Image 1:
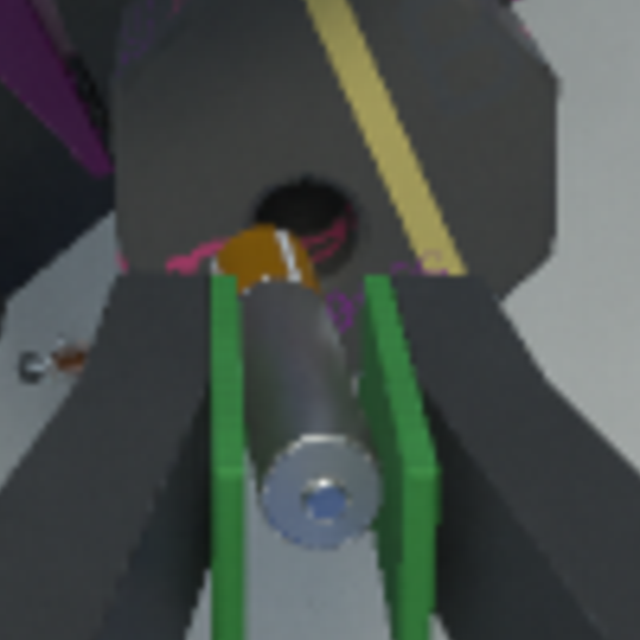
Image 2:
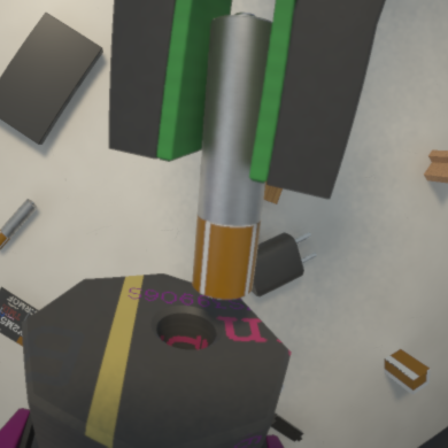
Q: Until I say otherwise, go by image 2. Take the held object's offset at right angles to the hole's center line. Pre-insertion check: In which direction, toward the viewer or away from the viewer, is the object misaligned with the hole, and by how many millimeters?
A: Toward the viewer, 1 mm
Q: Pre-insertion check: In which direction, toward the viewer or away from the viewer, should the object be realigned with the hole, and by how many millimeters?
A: Away from the viewer, 1 mm
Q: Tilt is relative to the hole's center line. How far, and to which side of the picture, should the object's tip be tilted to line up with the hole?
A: 4° to the left
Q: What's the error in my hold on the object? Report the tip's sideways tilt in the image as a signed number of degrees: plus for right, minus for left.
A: 4°
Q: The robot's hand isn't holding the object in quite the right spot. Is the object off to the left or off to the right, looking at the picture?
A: It's off to the right.
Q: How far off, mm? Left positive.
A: -5 mm
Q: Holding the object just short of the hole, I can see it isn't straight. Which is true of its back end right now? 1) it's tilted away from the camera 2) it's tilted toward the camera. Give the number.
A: 1
